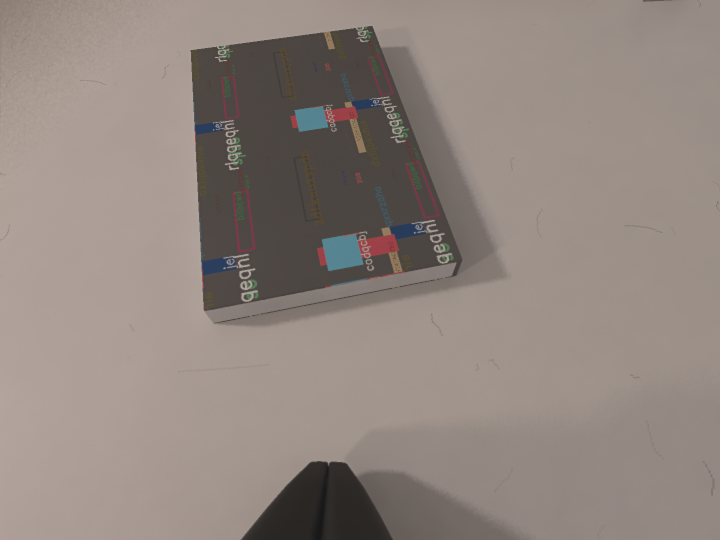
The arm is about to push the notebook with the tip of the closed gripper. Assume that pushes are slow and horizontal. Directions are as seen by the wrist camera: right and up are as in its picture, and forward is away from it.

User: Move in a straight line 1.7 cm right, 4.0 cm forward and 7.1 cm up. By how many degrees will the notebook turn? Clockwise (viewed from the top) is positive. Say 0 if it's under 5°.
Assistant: -7

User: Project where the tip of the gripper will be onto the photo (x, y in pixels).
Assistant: (378, 239)

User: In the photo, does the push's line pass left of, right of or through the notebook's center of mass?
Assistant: Right of it

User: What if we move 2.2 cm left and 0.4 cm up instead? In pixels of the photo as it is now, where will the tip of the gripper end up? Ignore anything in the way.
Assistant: (255, 453)
